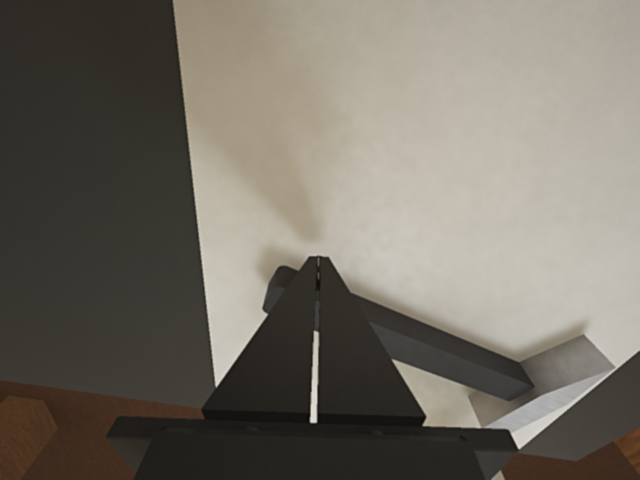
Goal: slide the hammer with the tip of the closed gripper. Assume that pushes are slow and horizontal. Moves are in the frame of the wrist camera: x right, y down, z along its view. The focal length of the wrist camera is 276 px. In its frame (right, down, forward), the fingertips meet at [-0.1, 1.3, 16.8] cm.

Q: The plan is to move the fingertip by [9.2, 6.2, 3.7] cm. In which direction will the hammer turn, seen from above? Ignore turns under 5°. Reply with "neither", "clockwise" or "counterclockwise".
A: neither

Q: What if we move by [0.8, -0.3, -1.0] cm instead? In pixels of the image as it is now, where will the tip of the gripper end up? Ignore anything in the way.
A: [332, 258]
